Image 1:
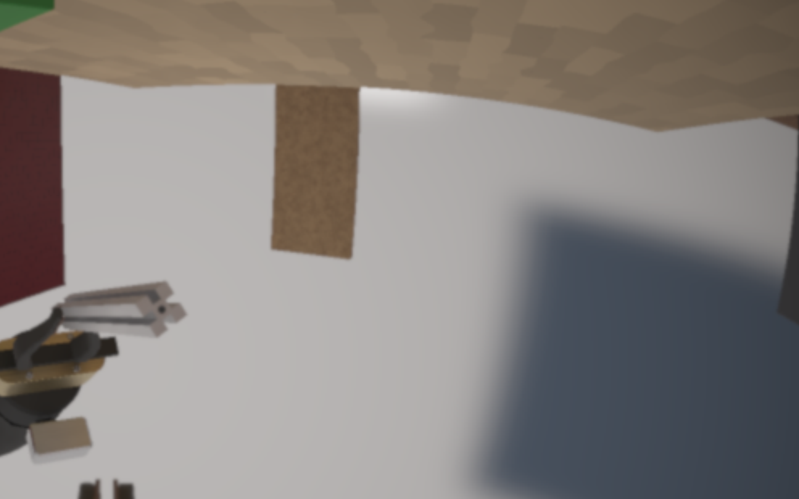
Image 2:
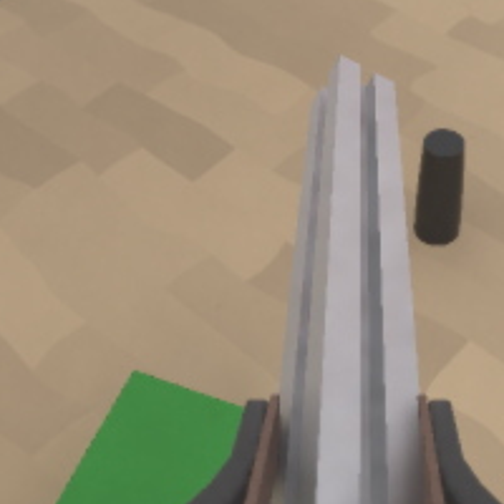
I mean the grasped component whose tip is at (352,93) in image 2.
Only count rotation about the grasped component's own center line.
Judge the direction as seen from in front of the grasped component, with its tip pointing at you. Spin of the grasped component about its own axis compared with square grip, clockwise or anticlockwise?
Anticlockwise
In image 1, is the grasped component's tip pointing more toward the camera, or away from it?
Toward
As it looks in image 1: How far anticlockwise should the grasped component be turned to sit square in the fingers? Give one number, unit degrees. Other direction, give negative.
-29
